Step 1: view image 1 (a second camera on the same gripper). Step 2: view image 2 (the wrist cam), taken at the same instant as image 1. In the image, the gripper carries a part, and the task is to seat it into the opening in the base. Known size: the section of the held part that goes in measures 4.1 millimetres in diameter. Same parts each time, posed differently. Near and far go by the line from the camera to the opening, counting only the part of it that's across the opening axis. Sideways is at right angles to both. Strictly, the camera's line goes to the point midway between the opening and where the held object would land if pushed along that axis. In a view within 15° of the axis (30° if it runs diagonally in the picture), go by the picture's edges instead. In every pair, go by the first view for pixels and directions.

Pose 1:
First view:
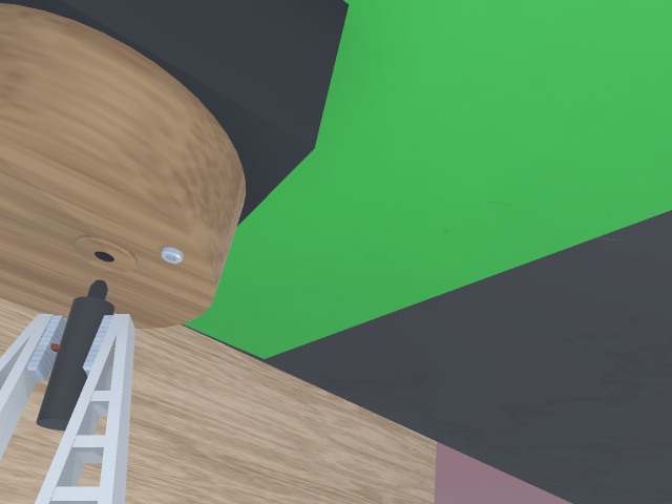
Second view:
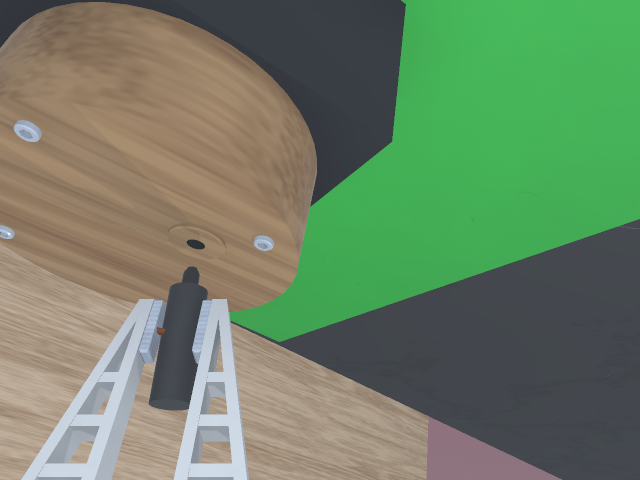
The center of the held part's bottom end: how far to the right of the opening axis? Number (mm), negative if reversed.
+1.6
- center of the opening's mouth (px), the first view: [104, 256]

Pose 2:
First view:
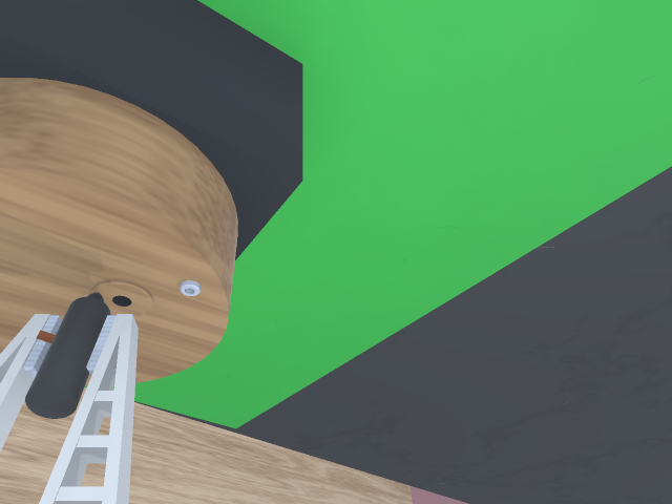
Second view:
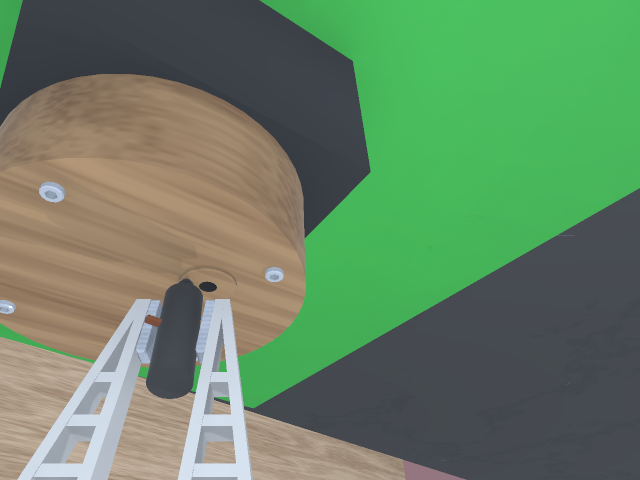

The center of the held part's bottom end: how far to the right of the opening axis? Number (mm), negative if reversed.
-5.9

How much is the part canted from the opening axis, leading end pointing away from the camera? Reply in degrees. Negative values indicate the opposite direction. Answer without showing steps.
+17
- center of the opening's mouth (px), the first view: [122, 301]

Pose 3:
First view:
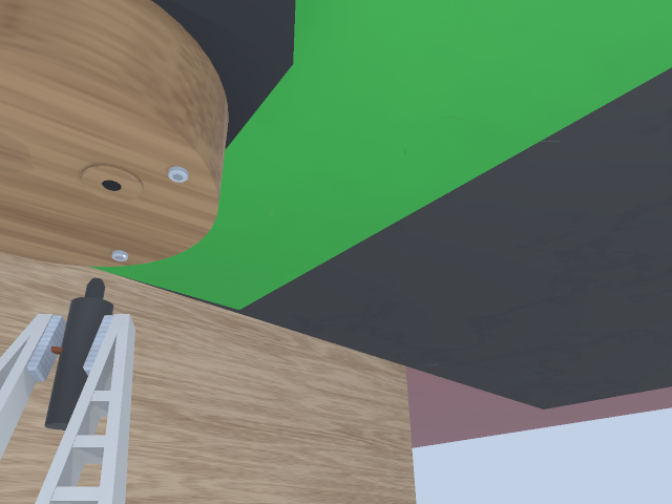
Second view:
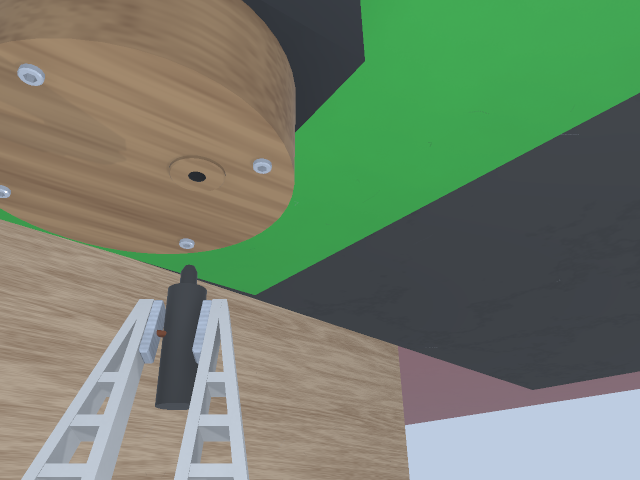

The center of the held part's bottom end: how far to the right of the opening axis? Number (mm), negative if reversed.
+1.7

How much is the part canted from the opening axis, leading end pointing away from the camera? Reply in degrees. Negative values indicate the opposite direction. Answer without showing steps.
-1
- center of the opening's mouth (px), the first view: [111, 185]

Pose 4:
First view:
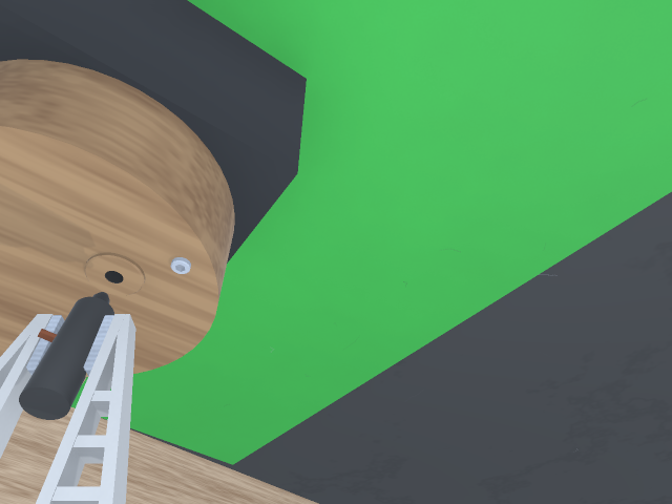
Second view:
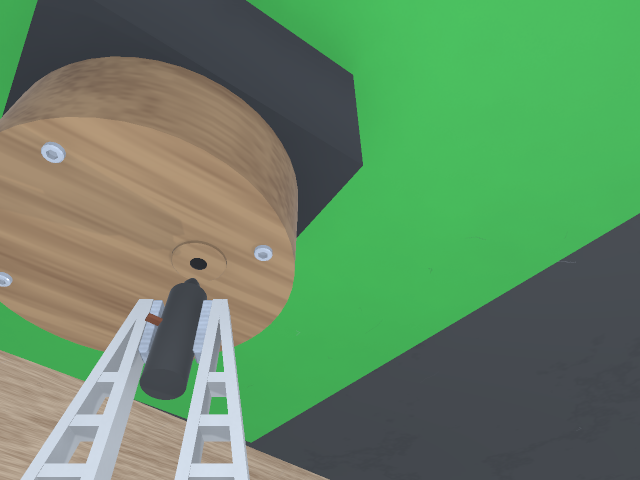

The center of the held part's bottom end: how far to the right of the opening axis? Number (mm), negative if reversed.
-0.6

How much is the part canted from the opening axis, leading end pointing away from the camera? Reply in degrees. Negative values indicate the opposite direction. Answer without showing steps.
+9
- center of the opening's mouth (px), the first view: [114, 277]
